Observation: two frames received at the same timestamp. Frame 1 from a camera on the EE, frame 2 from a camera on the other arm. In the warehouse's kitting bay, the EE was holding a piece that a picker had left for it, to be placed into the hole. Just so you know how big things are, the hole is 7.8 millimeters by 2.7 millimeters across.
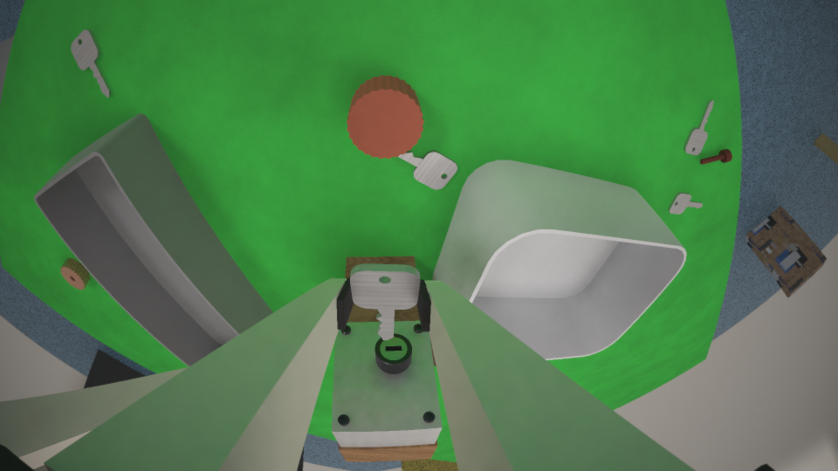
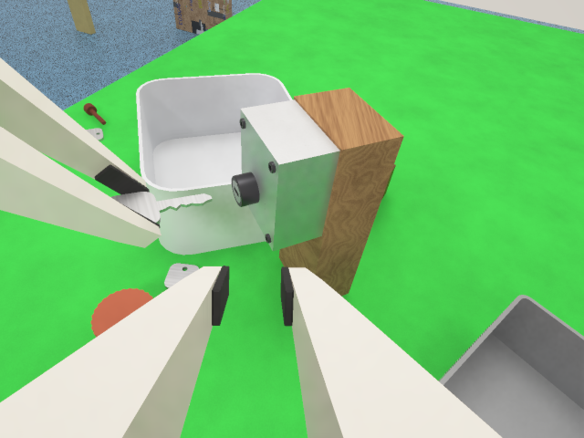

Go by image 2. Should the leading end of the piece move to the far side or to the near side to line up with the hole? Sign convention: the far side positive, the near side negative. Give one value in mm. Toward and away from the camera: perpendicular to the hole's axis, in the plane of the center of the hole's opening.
5
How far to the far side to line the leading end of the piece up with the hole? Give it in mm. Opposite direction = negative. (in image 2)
5
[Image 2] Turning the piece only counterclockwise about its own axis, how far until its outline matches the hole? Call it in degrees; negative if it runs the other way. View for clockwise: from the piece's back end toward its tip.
3.1
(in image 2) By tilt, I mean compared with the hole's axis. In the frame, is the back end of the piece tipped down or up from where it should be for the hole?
up
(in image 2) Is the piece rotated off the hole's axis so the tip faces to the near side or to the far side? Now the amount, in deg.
far side, 3.5°
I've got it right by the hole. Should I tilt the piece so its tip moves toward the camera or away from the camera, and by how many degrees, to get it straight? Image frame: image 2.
Tip toward the camera, 3.5°
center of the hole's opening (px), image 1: [393, 348]
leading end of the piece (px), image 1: [385, 338]
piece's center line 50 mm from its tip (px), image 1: [385, 268]
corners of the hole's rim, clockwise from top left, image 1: [385, 346], [401, 345], [401, 350], [385, 351]
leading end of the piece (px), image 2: [211, 198]
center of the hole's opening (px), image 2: [236, 191]
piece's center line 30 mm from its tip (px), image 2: [151, 208]
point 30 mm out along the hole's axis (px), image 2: [181, 204]
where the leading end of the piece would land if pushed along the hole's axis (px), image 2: [238, 191]
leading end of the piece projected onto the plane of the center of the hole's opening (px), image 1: [385, 354]
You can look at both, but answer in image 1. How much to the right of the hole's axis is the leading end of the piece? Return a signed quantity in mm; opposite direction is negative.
-4
